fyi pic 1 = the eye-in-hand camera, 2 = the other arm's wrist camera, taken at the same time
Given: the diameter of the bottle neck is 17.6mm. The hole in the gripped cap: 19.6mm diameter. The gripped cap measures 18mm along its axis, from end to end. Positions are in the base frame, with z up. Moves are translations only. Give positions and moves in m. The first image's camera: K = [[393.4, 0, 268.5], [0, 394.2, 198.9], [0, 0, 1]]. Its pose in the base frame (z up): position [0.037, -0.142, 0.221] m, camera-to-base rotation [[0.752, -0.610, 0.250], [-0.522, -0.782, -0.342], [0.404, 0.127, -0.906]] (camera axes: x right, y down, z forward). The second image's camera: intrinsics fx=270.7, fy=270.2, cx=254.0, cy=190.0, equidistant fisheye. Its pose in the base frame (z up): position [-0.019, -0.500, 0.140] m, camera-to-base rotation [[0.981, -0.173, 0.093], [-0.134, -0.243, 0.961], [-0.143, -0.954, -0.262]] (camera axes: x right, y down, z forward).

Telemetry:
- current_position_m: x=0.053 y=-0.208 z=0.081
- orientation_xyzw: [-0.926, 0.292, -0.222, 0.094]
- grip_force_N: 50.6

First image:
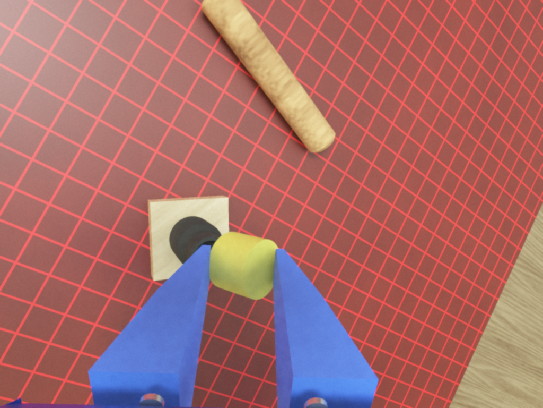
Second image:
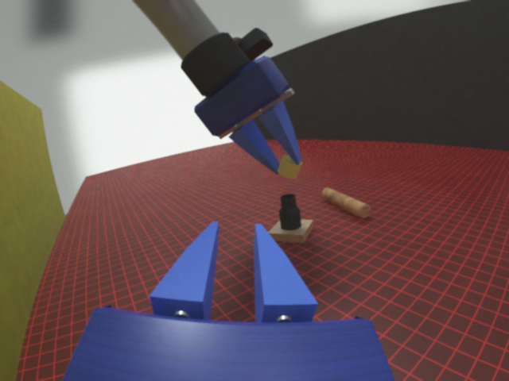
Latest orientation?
[-0.926, 0.292, -0.222, 0.094]
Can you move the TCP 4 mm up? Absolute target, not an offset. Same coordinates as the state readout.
x=0.053 y=-0.208 z=0.085
